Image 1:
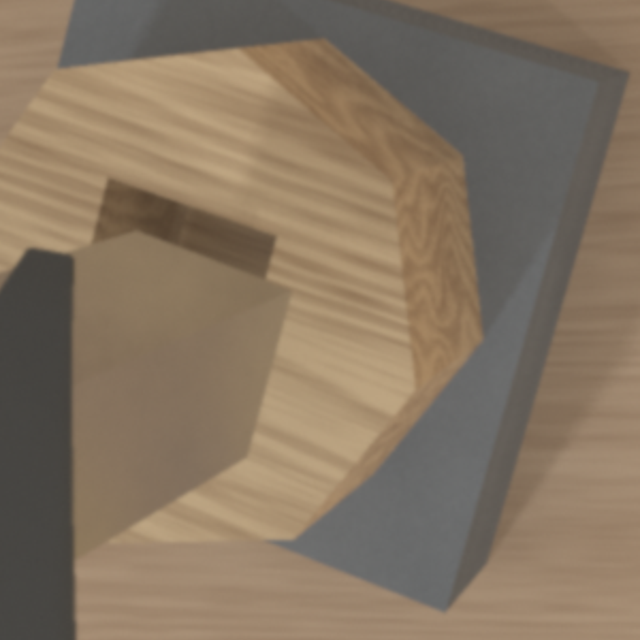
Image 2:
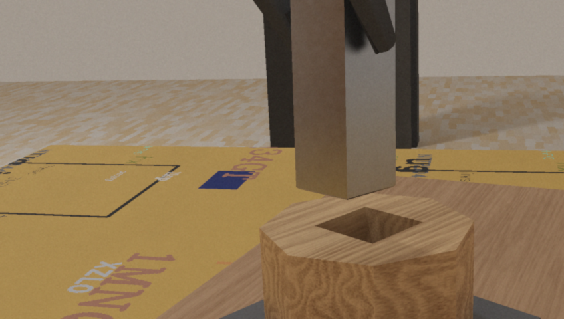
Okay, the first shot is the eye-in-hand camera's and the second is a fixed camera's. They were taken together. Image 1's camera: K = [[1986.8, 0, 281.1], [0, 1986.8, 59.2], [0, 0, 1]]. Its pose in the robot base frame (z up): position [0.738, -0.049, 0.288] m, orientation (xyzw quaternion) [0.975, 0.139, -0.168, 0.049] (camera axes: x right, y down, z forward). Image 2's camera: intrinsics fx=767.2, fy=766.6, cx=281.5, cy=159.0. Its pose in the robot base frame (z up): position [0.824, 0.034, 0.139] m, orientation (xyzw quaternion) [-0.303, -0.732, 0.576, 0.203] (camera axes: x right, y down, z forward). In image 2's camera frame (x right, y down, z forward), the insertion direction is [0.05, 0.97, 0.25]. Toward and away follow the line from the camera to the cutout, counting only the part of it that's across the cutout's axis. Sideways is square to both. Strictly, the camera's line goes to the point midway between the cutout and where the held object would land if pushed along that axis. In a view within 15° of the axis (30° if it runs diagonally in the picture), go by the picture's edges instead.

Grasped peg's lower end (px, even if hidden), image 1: [193, 342]
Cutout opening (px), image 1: [167, 295]
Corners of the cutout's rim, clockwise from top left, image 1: [107, 177], [277, 235], [228, 415], [63, 352]
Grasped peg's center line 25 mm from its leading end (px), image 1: [93, 386]
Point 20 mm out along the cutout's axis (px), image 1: [100, 322]
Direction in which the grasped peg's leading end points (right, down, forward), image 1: [0.39, -0.06, 0.92]
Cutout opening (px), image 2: [368, 223]
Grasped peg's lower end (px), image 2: [345, 188]
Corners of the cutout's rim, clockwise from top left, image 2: [314, 225], [365, 206], [423, 222], [372, 243]
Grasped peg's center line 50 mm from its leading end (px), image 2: [342, 18]
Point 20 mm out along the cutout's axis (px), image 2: [367, 162]
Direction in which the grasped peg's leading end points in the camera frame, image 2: [0.03, 0.98, 0.20]
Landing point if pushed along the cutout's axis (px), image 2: [347, 232]
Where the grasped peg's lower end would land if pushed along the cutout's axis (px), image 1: [236, 321]
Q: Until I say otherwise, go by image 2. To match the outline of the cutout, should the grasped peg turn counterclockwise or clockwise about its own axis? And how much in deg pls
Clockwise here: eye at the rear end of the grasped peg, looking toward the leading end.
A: Counterclockwise, 1 degree
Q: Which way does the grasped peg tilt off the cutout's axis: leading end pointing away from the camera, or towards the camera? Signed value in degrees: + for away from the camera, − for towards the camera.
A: -3
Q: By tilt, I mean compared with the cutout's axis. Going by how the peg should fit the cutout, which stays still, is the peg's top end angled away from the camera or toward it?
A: The top end is angled 3 degrees away from the camera.
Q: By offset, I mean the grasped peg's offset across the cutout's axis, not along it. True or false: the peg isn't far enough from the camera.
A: True
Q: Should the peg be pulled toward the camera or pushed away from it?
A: pushed
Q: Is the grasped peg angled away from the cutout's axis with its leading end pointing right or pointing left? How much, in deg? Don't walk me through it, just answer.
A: Left, 1 degree
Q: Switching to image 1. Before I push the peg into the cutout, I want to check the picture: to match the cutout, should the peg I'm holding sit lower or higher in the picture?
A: higher
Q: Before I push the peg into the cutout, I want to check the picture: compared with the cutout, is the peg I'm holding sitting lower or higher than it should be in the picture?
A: lower
